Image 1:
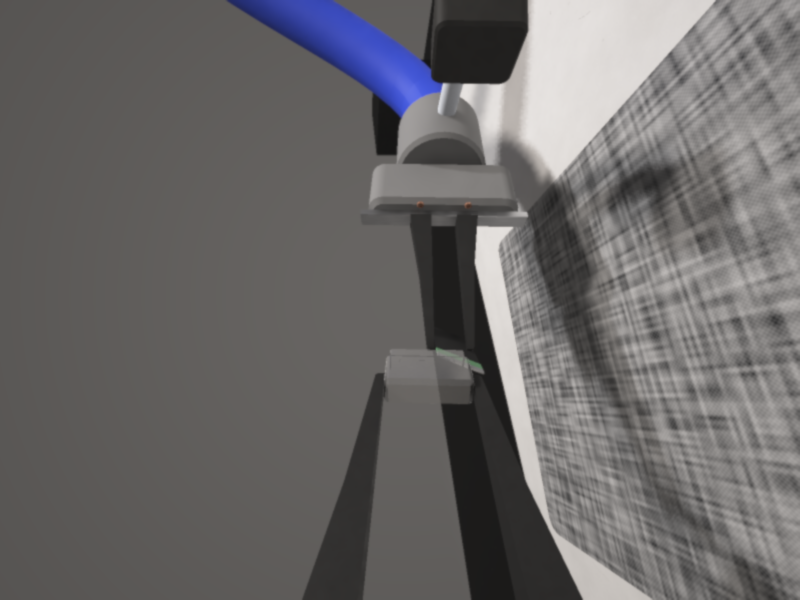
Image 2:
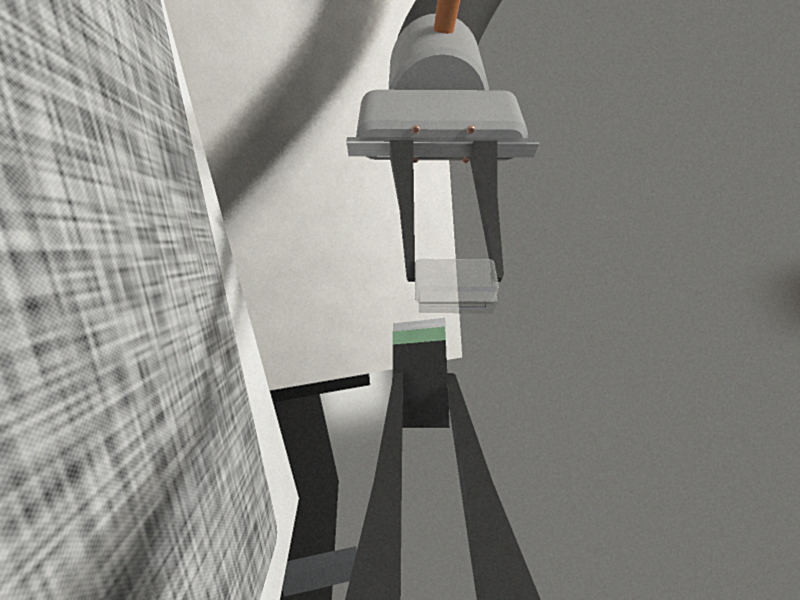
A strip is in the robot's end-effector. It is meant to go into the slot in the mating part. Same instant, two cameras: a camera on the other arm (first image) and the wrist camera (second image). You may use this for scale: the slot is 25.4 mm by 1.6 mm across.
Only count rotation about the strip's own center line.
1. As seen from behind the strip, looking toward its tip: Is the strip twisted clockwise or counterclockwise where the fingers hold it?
Counterclockwise
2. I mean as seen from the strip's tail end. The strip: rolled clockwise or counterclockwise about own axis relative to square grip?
Counterclockwise
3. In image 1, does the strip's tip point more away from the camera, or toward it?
Toward
